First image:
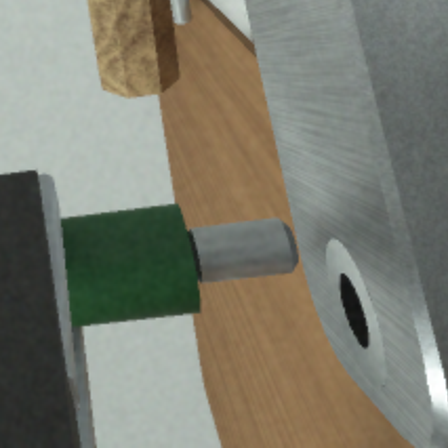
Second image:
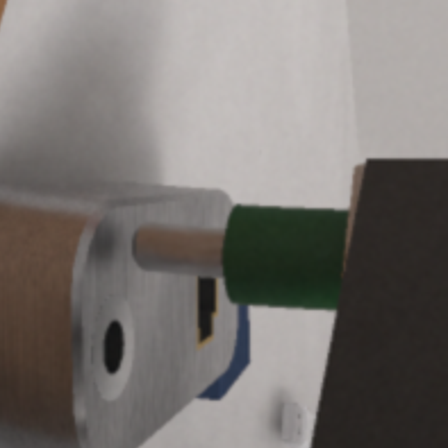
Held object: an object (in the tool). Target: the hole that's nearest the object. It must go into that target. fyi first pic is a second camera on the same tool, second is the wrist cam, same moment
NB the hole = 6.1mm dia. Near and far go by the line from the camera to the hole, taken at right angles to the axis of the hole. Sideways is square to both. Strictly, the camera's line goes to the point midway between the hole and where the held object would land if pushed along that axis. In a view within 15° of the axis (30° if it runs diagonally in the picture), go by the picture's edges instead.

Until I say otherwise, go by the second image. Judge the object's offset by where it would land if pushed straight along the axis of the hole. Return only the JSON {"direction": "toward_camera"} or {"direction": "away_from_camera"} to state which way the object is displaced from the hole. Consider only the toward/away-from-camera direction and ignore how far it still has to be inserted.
{"direction": "away_from_camera"}

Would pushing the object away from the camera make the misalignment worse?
Yes

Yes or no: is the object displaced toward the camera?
No

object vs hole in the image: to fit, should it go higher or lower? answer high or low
low

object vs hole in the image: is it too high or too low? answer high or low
high

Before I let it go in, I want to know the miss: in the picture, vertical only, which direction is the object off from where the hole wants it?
Up
